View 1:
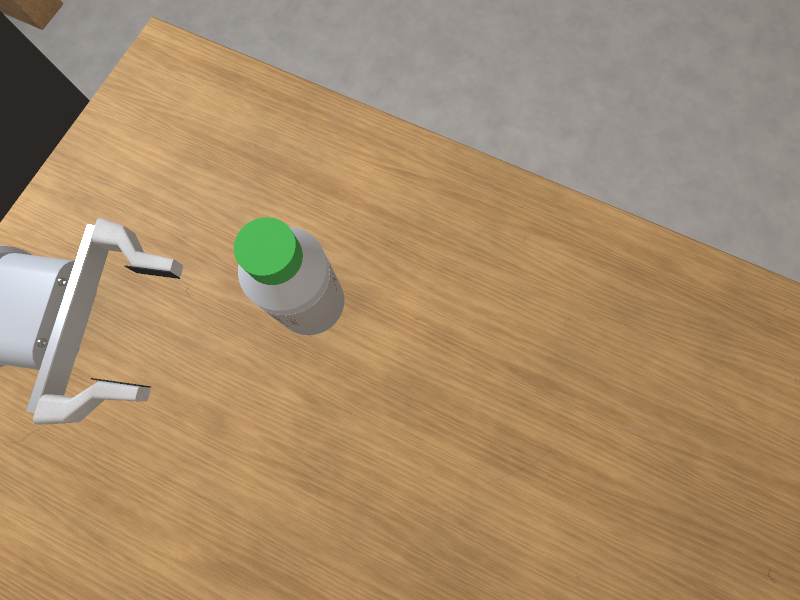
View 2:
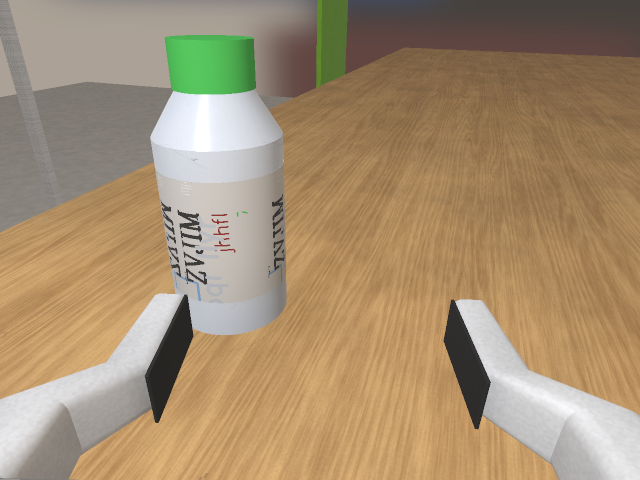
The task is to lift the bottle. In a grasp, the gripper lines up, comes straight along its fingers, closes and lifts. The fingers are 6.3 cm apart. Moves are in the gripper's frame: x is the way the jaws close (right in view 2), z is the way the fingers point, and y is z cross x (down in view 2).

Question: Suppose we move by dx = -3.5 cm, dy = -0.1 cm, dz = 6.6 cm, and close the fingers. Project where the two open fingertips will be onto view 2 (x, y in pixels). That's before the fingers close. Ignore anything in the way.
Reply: [144, 203] and [311, 207]

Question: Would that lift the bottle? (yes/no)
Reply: yes

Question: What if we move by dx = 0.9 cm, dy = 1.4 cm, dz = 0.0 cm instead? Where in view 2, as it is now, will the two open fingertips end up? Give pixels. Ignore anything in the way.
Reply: [229, 360] and [471, 365]

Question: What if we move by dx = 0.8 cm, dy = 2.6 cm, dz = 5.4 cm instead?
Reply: [257, 284] and [423, 287]

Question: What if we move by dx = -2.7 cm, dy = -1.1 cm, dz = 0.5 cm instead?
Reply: [80, 263] and [337, 268]

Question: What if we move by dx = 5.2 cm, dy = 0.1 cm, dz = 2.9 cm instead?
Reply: [387, 263] and [593, 267]

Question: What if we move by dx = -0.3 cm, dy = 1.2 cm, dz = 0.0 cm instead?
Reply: [183, 353] and [426, 358]

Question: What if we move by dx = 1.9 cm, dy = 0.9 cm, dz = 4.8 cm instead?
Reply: [284, 253] and [463, 256]

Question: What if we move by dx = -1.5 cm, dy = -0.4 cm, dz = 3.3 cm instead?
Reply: [169, 236] and [374, 240]

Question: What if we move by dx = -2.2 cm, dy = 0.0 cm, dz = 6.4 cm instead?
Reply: [178, 208] and [346, 212]
